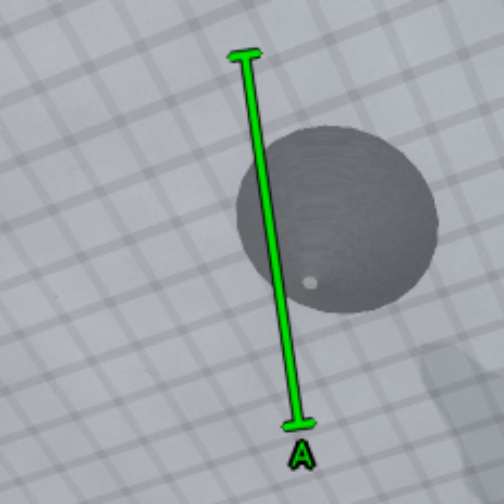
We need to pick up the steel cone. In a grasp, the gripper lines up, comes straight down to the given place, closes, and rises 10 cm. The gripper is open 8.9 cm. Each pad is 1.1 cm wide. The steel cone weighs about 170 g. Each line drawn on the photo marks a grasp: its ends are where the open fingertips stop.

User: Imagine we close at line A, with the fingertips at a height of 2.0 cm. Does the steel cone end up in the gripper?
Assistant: No.
